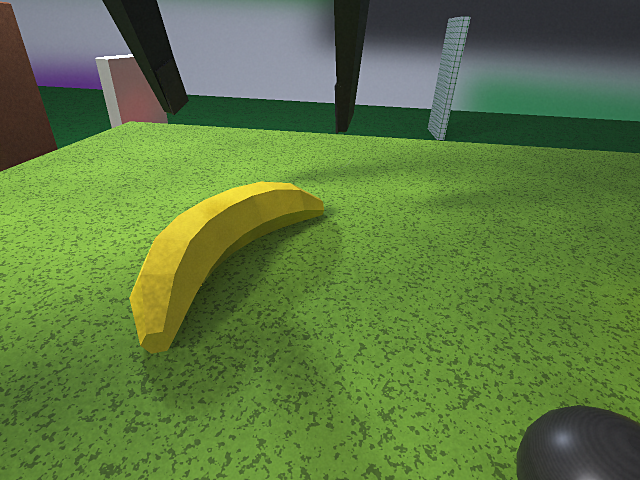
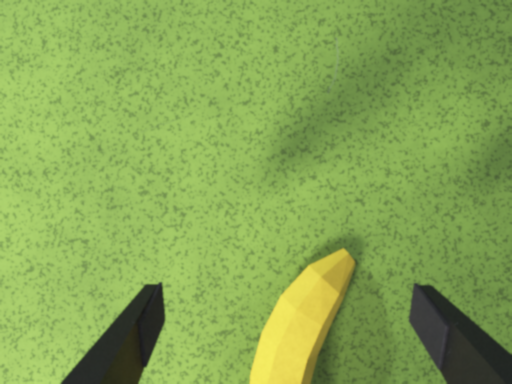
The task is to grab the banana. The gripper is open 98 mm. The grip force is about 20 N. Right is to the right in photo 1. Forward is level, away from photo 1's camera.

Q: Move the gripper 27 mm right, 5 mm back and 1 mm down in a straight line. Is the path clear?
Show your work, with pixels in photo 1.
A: Path of the gripper's tip: (256, 115) to (303, 121)
Height above the table: 61 mm to 59 mm
Nothing is in the way.
Answer: Yes
